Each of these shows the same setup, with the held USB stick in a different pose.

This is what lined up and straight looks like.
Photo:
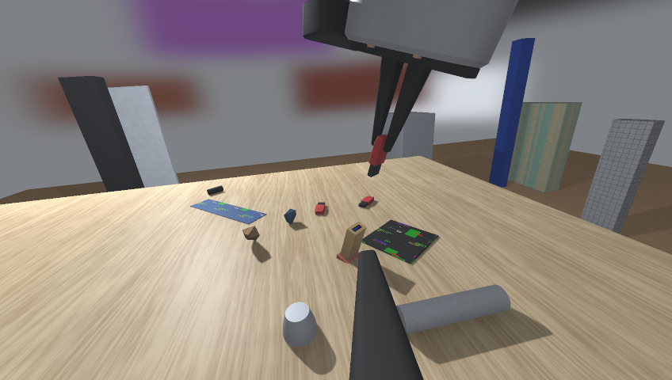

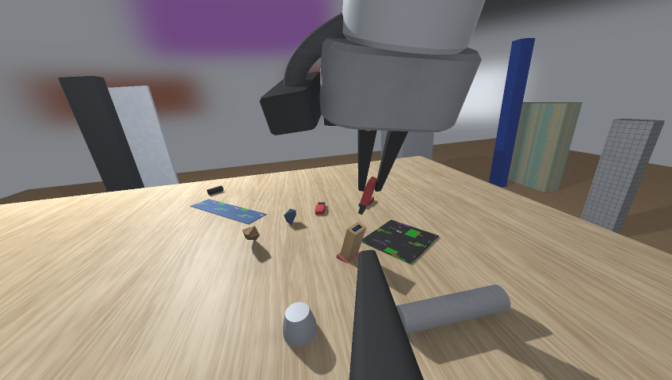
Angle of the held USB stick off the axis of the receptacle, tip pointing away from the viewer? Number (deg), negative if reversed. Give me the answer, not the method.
-1
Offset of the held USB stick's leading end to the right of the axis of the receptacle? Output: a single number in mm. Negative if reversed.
-0.1
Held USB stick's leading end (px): [361, 211]
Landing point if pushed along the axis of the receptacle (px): [356, 229]
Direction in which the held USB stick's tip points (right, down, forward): [-0.21, 0.82, 0.53]
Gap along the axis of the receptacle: 24.3 mm
